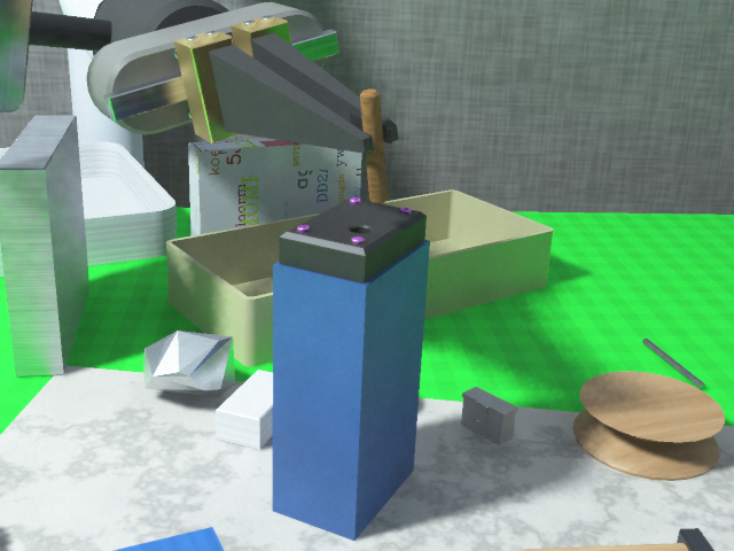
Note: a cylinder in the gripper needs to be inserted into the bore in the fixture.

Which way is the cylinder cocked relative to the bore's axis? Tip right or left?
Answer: Right

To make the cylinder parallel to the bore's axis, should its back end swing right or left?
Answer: Right

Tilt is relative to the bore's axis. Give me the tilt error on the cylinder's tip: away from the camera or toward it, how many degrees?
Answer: Away from the camera, 7.4°

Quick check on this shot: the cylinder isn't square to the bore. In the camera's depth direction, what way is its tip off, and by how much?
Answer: Away from the camera, 7.4°

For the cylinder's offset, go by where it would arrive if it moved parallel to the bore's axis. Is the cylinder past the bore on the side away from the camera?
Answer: Yes
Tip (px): (379, 201)
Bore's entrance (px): (360, 229)
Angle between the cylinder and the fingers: 91.2 degrees
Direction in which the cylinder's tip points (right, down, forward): [0.09, 0.87, 0.49]
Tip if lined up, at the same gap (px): (361, 203)
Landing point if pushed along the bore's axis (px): (378, 226)
